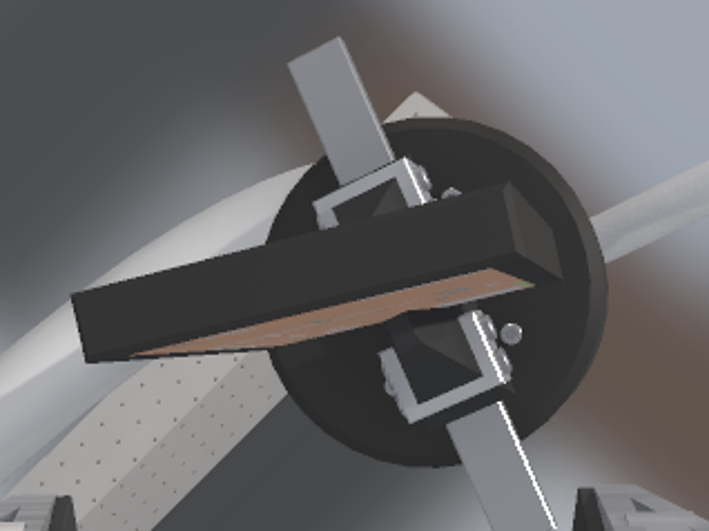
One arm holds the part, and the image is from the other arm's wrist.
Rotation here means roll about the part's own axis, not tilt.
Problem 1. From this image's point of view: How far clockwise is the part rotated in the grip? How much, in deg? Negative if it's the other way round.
11
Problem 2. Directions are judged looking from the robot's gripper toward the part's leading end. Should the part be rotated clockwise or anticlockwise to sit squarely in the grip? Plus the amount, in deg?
11 degrees clockwise
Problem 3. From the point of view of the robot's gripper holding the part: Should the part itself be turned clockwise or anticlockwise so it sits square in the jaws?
clockwise
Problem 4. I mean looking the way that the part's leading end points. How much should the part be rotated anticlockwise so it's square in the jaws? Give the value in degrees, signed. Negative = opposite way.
-11
